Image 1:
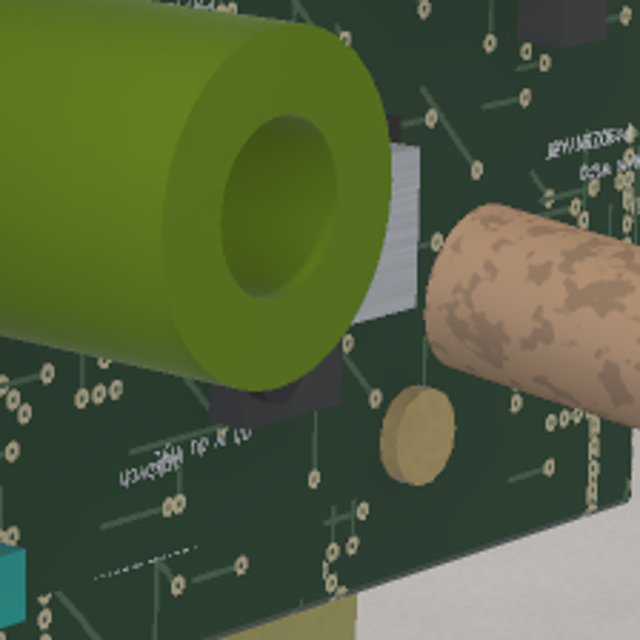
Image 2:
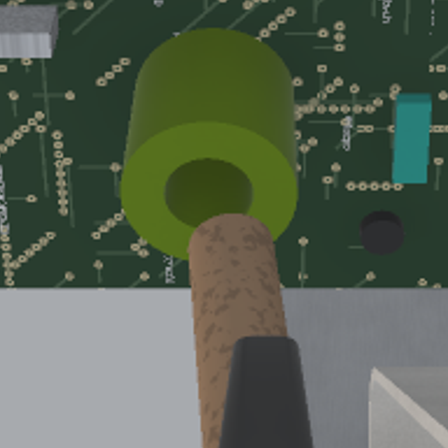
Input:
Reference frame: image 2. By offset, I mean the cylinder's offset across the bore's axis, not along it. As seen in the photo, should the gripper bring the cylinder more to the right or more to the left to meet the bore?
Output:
It should bring it more to the left.

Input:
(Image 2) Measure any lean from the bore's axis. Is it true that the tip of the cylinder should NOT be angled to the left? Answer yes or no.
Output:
yes

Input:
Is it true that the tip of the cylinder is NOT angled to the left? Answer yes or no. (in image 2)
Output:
no

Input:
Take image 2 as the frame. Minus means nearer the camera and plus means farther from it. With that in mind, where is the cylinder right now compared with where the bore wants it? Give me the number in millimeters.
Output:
-1.9 mm
